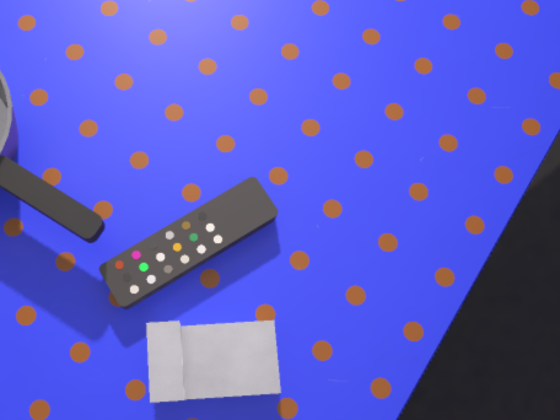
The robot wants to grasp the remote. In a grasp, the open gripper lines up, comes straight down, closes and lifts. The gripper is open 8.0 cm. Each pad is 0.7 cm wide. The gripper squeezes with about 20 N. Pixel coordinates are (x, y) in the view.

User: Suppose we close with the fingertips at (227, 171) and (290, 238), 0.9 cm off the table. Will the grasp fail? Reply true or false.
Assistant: false
